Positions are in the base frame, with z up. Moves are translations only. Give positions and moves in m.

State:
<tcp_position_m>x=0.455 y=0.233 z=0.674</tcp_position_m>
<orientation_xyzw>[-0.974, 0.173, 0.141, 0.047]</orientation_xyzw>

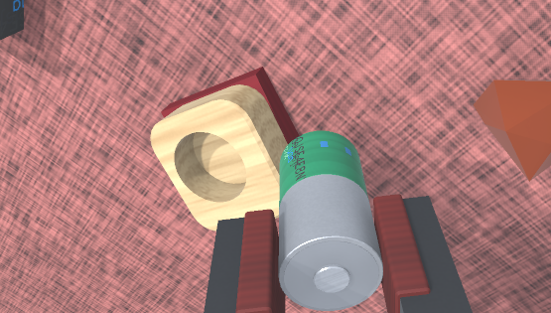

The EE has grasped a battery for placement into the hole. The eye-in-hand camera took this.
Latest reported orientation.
[-0.974, 0.173, 0.141, 0.047]

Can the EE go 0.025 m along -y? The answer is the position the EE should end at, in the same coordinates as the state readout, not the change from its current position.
x=0.455 y=0.208 z=0.674
